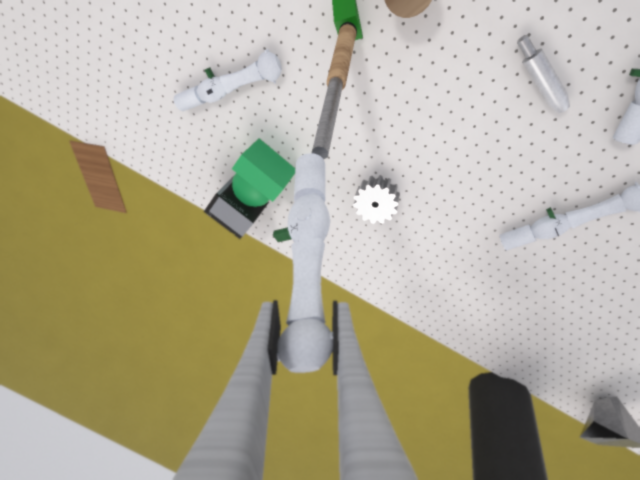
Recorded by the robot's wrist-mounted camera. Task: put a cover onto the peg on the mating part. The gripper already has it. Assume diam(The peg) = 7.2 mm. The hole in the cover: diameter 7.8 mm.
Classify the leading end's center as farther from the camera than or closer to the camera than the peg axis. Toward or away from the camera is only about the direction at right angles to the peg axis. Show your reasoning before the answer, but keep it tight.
Leading end at (310, 164), peg at (320, 153)
Gap along the axis ≈ 5.5 mm
Pushed straight on, it lands at (312, 155)
Its miss has a component of 3.5 px farther from the camera
Scale that way ≈ 1.77 px/mm
Offset = 3.5 / 1.77 = 2.0 mm
Answer: farther
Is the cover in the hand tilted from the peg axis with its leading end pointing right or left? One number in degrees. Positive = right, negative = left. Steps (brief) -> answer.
Leading end at (310, 164)
50 mm back along its center line: (307, 266)
If it were straight, that would be at (285, 269)
The difference has a component of 21.0 px right
At about 3.01 px/mm, that's 21.0 / 3.01 = 7.0 mm
Its back end leans asin(7.0 / 50) = 8° that way, so its leading end points left
Answer: -8
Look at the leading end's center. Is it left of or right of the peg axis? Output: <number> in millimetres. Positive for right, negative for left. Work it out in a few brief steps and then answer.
Leading end at (310, 164), peg at (320, 153)
Gap along the axis ≈ 5.5 mm
Pushed straight on, it lands at (312, 155)
Its miss has a component of 6.5 px left
Scale that way ≈ 2.4 px/mm
Offset = 6.5 / 2.4 = 2.7 mm
Answer: -2.7
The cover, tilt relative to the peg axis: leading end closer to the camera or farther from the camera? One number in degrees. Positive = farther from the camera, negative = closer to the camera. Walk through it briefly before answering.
Leading end at (310, 164)
50 mm back along its center line: (307, 266)
If it were straight, that would be at (285, 269)
The difference has a component of 5.8 px closer to the camera
At about 1.43 px/mm, that's 5.8 / 1.43 = 4.1 mm
Its back end leans asin(4.1 / 50) = 5° that way, so its leading end points farther from the camera
Answer: 5
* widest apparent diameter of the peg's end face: 17 px
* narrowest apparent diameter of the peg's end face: 13 px
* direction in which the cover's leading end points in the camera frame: [0.01, -0.80, 0.60]
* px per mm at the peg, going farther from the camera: 1.8
